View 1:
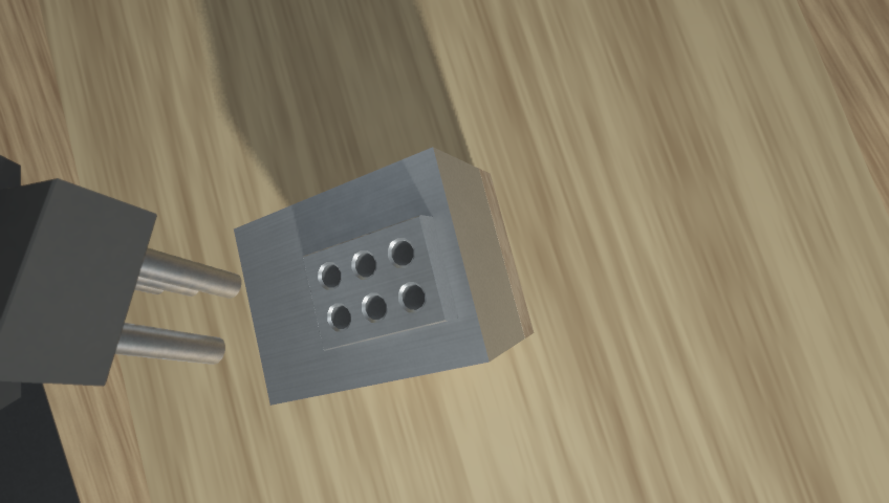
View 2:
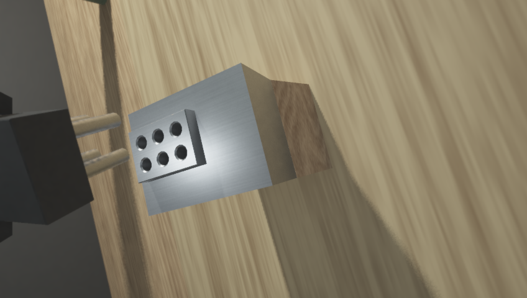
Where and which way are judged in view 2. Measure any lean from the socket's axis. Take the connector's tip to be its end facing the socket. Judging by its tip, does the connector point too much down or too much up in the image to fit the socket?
up
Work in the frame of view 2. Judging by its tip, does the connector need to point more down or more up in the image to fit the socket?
down
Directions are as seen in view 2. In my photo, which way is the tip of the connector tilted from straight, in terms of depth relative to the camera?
Away from the camera
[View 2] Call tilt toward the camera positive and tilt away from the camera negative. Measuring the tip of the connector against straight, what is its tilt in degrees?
-7°
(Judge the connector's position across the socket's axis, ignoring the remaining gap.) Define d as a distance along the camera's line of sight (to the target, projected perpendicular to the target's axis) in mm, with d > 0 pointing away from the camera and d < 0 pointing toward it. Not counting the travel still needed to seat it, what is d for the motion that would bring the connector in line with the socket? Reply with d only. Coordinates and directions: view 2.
12.8
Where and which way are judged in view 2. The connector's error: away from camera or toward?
Toward the camera.
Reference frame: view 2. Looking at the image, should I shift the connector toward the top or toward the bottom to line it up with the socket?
Shift it toward the bottom of the image.
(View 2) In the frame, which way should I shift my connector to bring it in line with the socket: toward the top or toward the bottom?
bottom
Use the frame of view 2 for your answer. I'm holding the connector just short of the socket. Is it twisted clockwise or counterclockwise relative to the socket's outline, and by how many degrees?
Clockwise, 16 degrees.
